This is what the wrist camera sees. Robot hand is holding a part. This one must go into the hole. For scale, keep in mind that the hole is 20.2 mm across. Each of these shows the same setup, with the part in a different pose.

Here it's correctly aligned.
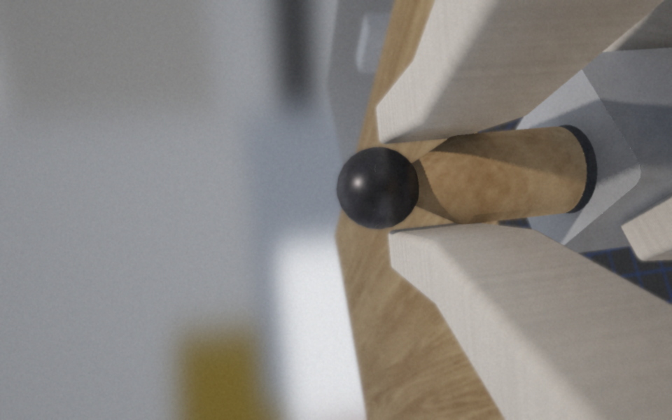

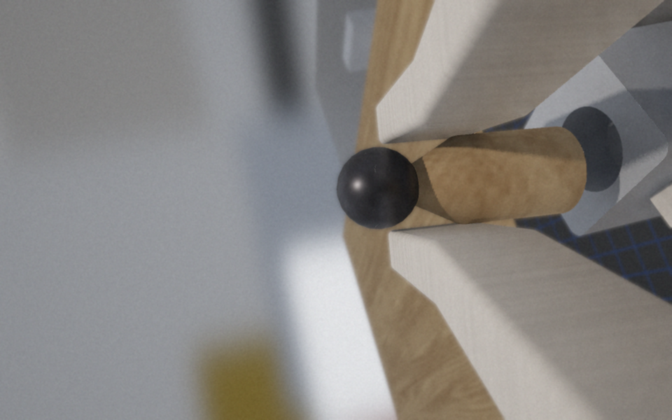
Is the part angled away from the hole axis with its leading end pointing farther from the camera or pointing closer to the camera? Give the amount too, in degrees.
0°
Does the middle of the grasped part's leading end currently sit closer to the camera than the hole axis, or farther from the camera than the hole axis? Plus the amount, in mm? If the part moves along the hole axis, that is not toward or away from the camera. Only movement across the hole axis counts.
1.3 mm closer
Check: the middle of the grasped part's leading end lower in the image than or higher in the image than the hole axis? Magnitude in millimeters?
3.0 mm lower
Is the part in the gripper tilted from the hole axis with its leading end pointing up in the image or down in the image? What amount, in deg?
7° down
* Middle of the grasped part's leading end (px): (557, 170)
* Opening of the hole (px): (588, 149)
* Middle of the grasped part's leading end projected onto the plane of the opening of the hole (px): (595, 161)
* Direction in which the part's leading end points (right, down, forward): [0.99, -0.10, 0.13]

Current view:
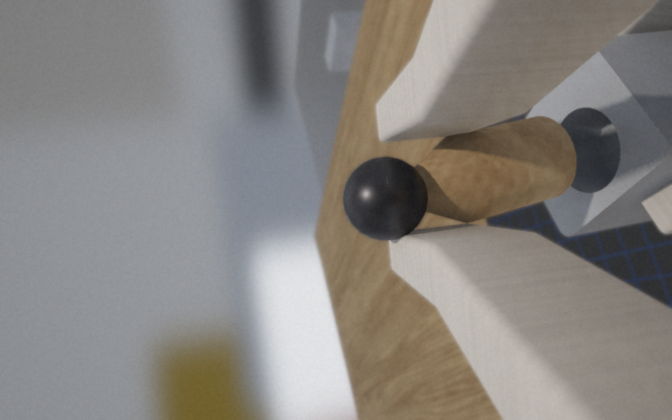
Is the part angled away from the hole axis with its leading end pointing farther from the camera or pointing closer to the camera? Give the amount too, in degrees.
6° farther
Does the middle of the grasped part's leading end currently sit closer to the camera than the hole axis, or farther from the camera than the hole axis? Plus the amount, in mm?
2.9 mm farther
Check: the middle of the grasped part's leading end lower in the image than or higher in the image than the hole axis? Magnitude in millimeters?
0.0 mm
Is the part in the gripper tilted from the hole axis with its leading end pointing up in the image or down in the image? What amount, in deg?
5° up
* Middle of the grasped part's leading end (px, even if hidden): (543, 157)
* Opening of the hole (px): (584, 150)
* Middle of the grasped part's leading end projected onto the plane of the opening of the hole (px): (575, 152)
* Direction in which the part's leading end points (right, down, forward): [0.93, -0.24, 0.28]

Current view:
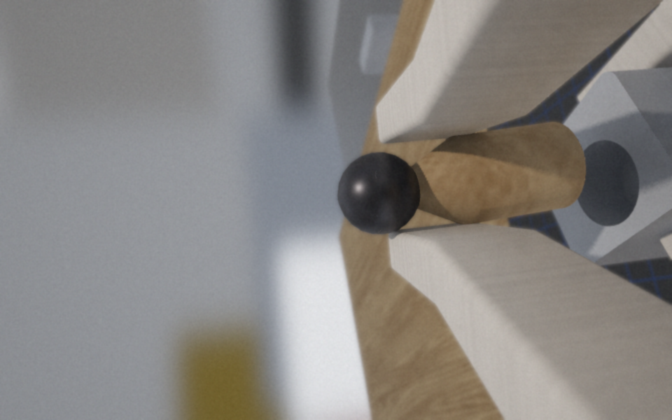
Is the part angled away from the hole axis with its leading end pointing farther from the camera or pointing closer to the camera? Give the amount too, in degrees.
1° farther
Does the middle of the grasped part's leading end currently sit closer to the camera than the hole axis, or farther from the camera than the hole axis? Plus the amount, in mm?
0.5 mm closer
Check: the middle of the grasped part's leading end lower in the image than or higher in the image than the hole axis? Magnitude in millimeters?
5.3 mm higher
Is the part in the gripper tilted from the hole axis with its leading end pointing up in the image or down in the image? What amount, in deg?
3° up
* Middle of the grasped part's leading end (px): (556, 165)
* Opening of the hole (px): (603, 183)
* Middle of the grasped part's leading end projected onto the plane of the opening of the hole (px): (603, 160)
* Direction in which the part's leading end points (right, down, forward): [0.98, -0.16, 0.14]

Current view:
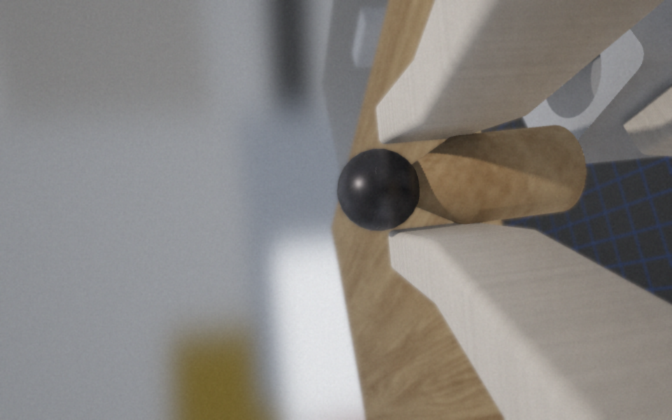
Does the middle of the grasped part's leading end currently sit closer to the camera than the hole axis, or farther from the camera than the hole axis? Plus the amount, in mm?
6.4 mm closer
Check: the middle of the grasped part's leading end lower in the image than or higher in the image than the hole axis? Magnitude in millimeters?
21.2 mm lower
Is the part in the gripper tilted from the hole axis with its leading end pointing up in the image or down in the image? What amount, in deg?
1° up
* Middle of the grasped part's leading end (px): (556, 168)
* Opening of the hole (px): (569, 75)
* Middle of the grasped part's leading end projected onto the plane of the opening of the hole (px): (588, 165)
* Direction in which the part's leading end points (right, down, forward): [0.98, -0.12, 0.14]

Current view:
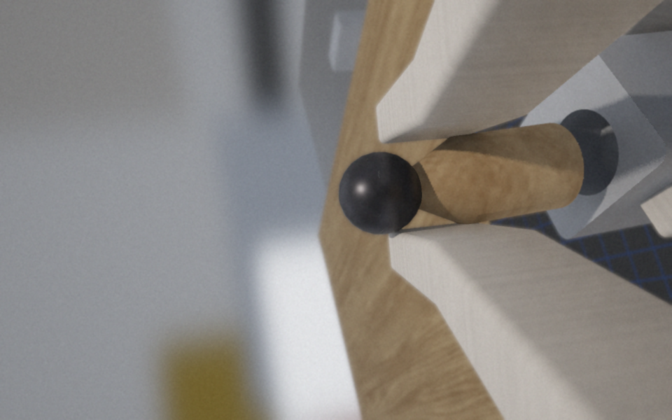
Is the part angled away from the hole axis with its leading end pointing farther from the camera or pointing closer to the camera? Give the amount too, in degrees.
0°
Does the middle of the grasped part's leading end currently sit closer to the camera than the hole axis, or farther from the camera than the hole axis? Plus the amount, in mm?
0.4 mm farther
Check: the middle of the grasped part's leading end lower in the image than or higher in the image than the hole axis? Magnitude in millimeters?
1.9 mm lower
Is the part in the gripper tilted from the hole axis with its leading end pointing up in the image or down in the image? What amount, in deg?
0°
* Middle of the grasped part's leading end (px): (553, 165)
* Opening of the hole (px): (582, 153)
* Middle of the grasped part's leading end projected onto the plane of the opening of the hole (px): (582, 161)
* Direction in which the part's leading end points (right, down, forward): [0.97, -0.16, 0.18]

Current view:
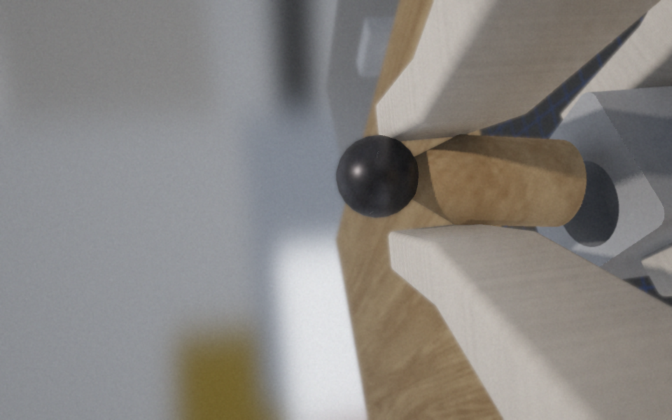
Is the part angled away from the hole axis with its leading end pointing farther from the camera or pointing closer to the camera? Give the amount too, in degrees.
1° farther
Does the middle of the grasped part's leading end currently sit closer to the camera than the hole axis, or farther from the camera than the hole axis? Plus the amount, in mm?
0.9 mm closer
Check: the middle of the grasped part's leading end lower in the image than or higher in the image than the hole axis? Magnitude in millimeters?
5.3 mm higher
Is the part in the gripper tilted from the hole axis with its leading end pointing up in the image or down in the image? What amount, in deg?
7° down
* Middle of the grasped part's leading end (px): (557, 183)
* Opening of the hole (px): (585, 203)
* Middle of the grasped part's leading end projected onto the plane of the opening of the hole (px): (585, 180)
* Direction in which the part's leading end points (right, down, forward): [0.99, 0.03, 0.14]

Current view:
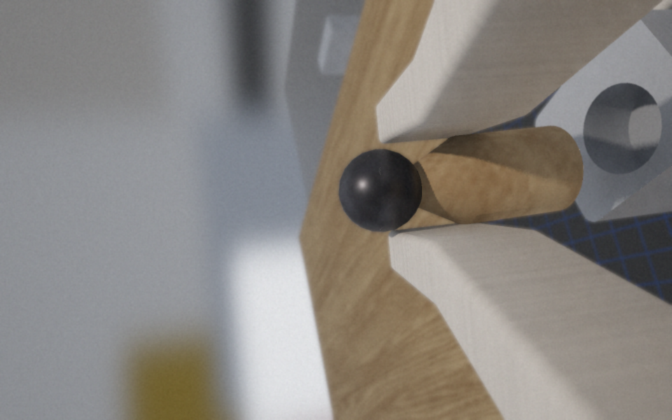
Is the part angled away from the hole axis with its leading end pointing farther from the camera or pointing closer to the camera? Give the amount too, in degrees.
2° closer
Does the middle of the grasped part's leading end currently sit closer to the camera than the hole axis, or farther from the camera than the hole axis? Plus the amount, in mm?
5.9 mm farther
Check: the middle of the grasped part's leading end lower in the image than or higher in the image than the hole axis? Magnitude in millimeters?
7.5 mm lower
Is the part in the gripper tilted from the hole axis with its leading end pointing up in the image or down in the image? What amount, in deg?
2° up
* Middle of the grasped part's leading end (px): (552, 168)
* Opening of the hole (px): (618, 129)
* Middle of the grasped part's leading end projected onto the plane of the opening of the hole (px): (598, 164)
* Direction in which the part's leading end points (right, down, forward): [0.97, -0.13, 0.20]
